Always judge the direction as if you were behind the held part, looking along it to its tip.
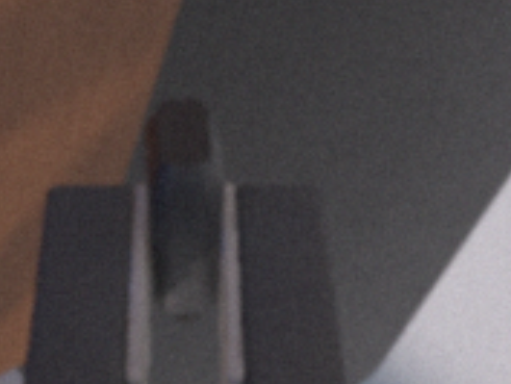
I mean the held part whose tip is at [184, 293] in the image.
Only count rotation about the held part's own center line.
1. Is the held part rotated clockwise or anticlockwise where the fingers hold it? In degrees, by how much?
Anticlockwise, 4.5°
